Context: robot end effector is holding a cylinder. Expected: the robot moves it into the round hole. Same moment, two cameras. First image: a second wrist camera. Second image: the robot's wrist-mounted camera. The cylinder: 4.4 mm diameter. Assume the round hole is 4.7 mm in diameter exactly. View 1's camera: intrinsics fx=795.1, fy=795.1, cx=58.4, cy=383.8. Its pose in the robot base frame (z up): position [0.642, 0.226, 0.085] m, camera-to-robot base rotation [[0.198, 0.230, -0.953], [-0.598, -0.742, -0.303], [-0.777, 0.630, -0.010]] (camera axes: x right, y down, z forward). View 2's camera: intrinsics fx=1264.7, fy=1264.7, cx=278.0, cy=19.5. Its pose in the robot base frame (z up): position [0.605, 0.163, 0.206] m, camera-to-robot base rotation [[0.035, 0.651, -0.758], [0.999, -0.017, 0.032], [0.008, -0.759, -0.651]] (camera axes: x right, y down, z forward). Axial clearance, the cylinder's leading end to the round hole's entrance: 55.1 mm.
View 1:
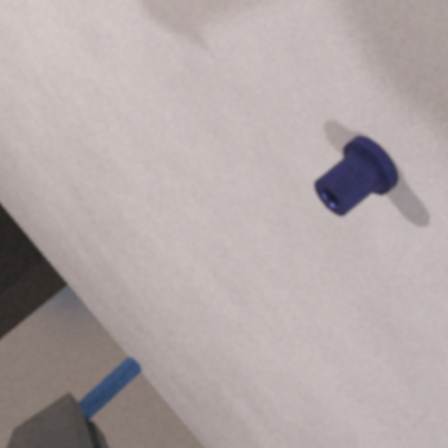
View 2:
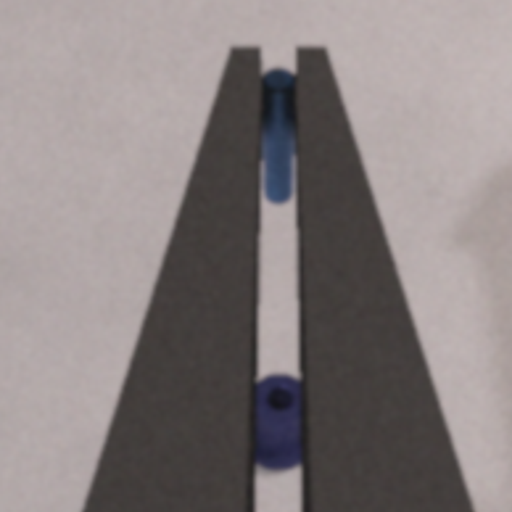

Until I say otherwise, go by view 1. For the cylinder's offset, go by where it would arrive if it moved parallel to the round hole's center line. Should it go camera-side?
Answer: No.
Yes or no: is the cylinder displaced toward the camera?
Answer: Yes
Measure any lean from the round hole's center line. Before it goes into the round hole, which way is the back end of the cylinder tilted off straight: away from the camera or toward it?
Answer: The back end is tilted 7° toward the camera.
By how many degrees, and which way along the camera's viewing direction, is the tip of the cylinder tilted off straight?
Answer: 7° away from the camera
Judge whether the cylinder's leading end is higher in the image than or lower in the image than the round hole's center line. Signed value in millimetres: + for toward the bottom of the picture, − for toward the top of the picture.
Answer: 1.2
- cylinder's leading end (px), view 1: (136, 362)
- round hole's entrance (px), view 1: (330, 198)
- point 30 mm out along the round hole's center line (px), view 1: (222, 285)
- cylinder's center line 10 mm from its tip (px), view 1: (102, 394)
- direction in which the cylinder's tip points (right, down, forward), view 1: [0.73, -0.67, 0.14]
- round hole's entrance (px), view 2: (279, 397)
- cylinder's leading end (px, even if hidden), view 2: (278, 193)
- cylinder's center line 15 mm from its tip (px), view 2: (278, 132)
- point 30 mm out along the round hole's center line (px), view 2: (281, 291)
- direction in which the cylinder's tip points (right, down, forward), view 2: [0.00, 0.66, 0.75]
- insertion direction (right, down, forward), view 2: [-0.01, 0.76, 0.65]
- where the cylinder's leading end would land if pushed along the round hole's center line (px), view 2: (275, 406)
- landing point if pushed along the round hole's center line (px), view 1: (336, 200)
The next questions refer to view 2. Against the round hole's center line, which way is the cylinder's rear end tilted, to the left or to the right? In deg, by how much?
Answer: 0 degrees
